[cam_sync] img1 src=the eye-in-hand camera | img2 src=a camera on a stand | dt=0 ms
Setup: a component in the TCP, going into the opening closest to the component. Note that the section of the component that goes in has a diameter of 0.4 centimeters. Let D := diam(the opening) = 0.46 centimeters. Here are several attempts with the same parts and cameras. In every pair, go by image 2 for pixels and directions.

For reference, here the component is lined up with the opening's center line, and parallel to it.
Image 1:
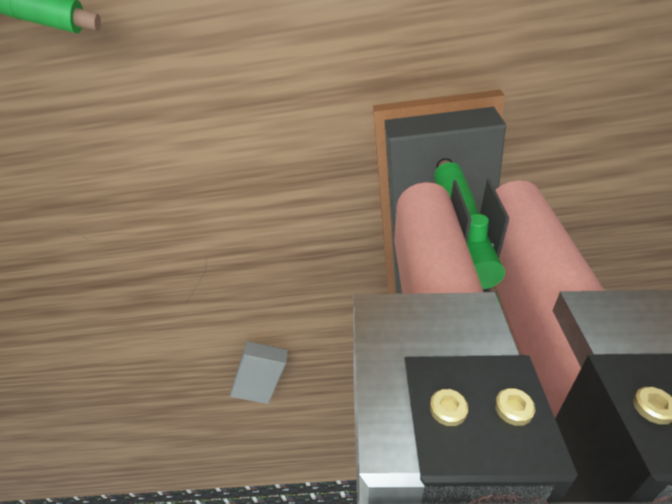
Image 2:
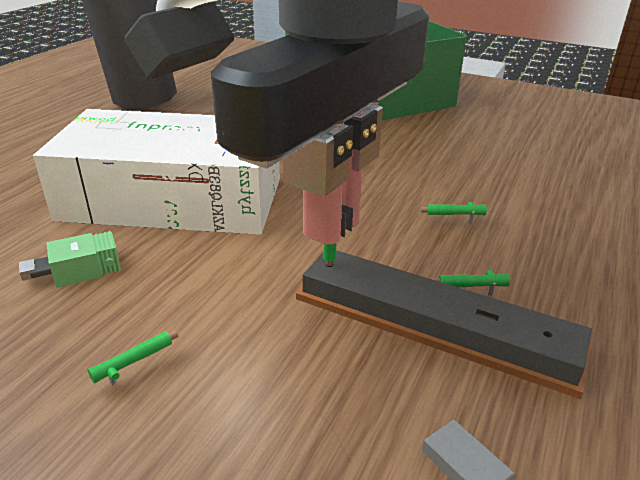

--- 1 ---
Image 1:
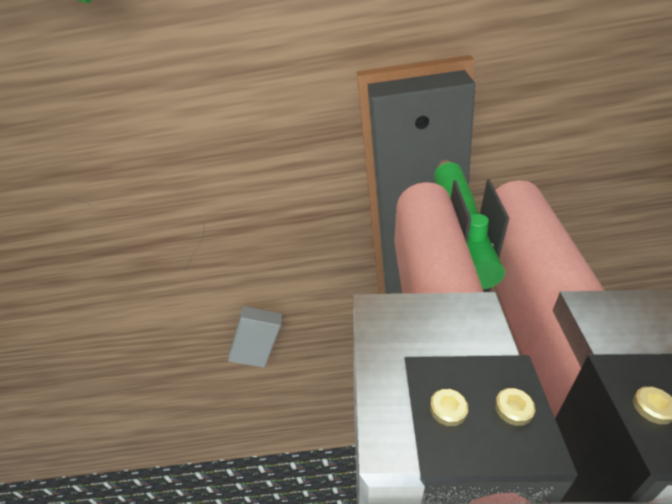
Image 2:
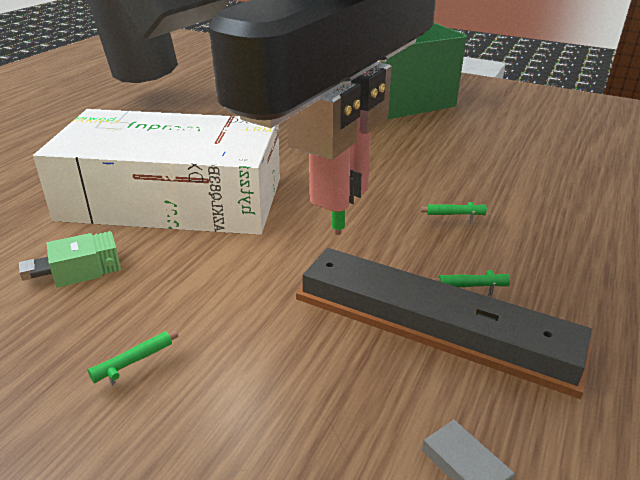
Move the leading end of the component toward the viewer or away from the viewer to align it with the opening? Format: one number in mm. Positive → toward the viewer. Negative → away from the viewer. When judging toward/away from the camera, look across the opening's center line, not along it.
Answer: 1

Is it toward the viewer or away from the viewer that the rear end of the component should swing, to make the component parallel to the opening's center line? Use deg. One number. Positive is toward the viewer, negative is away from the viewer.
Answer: -2

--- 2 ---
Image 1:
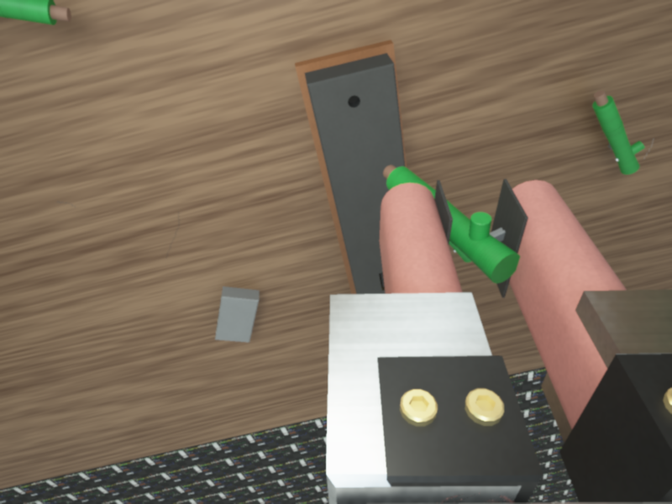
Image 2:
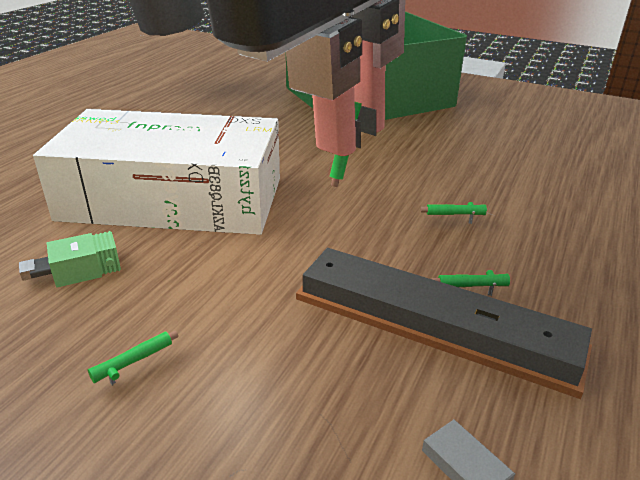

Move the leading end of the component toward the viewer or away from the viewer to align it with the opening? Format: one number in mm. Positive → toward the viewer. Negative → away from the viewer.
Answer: 2

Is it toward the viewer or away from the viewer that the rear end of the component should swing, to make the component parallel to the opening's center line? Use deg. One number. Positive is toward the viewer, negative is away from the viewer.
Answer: 16

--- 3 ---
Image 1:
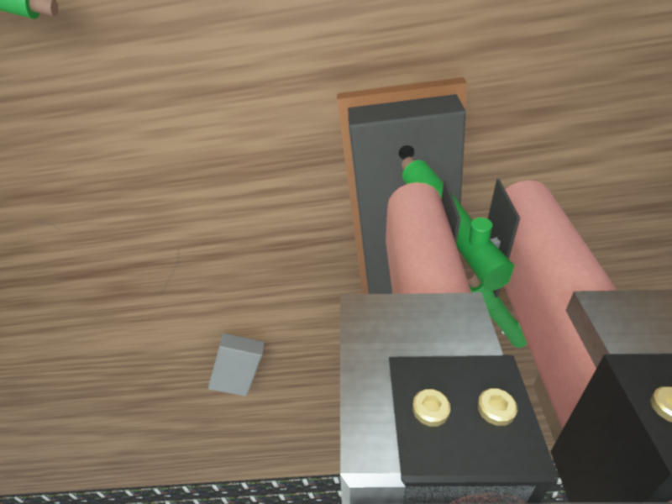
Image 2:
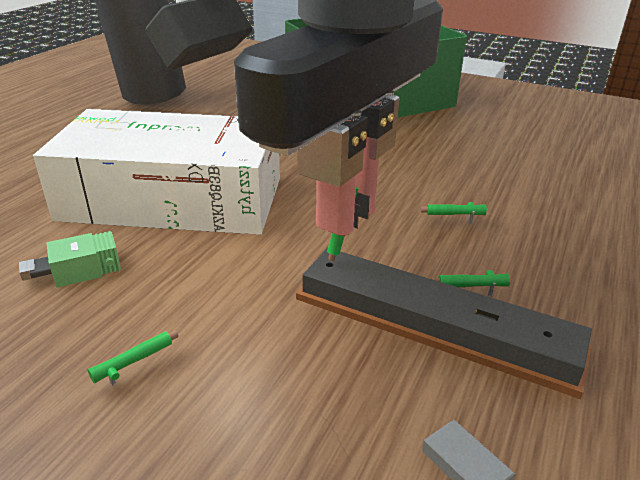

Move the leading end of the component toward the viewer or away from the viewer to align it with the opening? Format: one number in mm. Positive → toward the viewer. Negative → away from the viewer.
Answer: -1

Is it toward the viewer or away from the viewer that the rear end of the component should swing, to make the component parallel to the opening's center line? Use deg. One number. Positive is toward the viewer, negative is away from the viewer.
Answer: 13

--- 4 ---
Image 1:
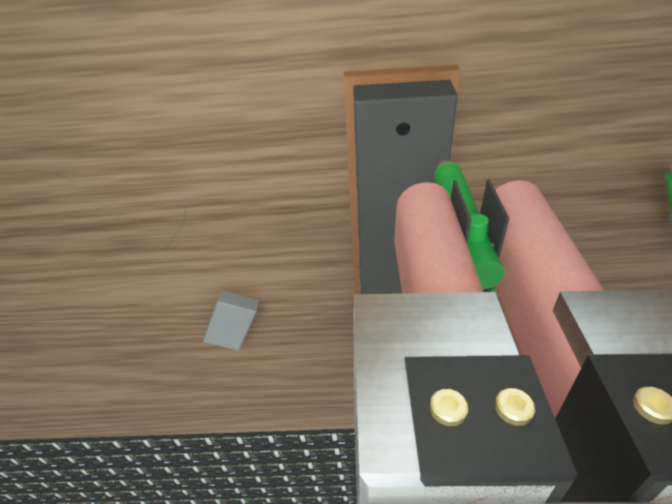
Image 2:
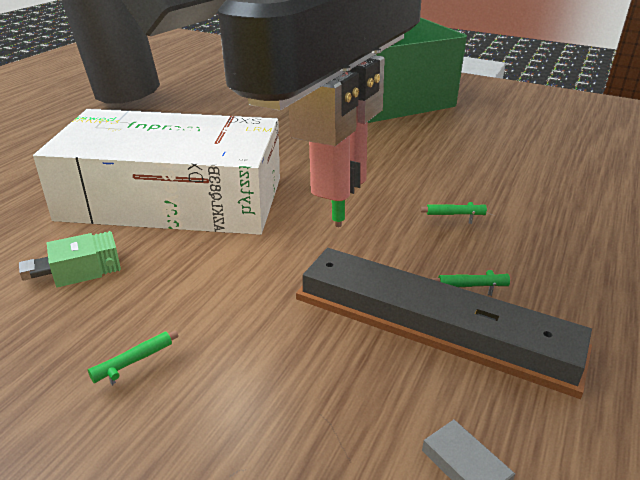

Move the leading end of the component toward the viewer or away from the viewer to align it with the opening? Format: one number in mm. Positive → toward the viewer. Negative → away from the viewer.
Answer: 8

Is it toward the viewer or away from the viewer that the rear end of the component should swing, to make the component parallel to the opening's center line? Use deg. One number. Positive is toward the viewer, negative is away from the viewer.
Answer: 1
